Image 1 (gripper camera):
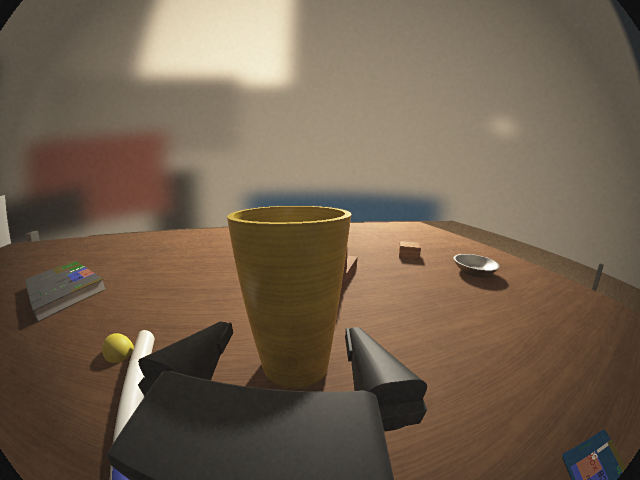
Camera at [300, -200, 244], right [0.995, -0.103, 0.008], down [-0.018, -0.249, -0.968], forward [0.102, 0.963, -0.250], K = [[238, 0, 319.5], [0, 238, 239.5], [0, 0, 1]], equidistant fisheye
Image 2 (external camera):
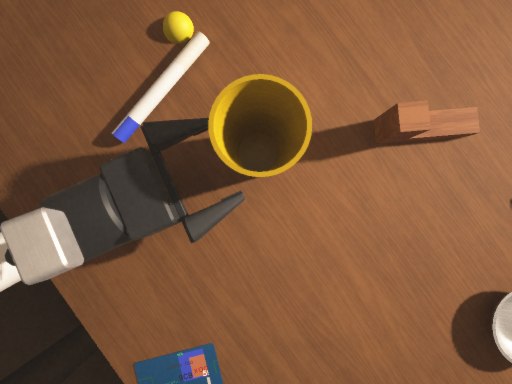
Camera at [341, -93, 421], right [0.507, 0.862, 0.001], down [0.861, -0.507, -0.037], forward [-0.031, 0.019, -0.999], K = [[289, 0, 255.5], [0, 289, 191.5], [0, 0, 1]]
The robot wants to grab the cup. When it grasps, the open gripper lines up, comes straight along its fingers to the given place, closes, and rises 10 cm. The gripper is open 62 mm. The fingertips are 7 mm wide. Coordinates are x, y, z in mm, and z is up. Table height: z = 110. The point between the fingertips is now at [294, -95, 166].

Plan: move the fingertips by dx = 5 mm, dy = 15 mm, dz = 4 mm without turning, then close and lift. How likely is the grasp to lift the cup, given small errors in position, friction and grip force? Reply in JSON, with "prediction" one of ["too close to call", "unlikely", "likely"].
{"prediction": "unlikely"}

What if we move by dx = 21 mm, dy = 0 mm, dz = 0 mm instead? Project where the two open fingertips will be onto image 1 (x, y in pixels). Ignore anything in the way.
[269, 328] and [381, 328]

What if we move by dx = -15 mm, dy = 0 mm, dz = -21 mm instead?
[215, 353] and [317, 362]

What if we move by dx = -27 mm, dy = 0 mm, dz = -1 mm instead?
[190, 325] and [294, 335]

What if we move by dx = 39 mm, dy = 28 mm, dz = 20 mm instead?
[299, 274] and [396, 274]

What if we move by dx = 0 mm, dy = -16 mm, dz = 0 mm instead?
[226, 345] and [351, 352]

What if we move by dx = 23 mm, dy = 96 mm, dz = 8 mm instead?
[281, 257] and [349, 258]

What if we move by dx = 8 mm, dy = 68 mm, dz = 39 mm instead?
[257, 232] and [339, 233]

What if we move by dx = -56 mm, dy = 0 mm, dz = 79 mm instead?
[124, 189] and [222, 178]
